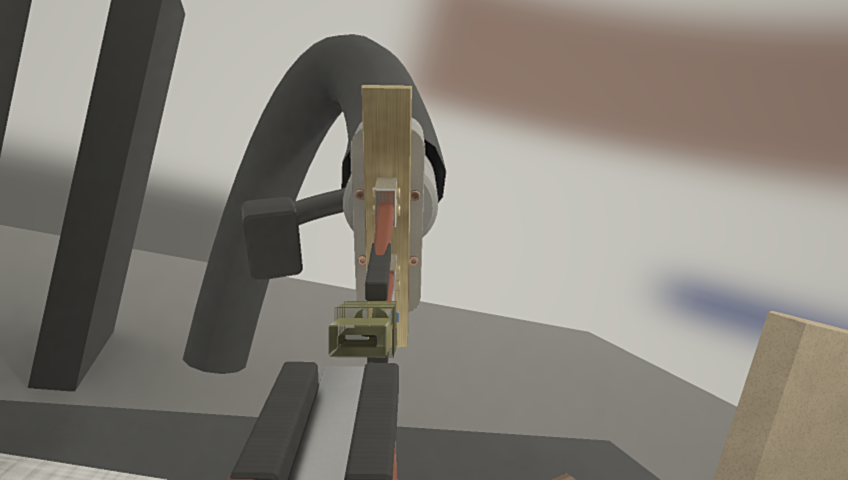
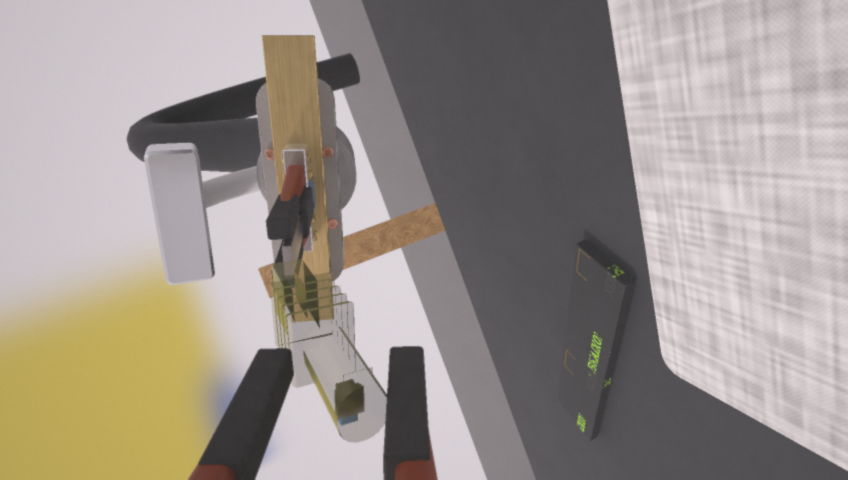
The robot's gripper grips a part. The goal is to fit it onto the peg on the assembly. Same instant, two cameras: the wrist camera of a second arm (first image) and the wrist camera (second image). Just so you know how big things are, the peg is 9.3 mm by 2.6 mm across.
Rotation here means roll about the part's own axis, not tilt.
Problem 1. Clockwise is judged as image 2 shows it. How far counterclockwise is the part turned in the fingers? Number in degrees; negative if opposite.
-2
